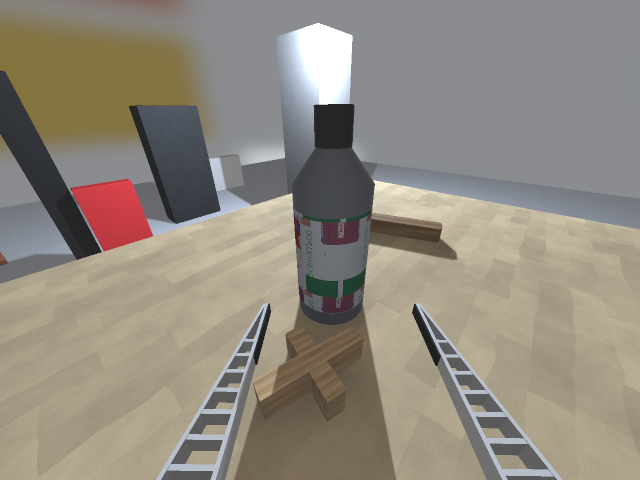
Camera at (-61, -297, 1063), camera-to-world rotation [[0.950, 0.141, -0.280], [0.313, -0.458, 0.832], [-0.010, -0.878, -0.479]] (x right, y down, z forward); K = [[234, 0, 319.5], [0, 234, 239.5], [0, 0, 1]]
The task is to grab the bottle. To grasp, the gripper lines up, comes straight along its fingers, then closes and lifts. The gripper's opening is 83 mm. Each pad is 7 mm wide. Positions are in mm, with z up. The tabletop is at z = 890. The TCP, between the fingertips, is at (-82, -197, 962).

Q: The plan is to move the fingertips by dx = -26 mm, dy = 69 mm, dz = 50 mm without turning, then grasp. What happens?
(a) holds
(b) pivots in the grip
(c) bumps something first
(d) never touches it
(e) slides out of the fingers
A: a
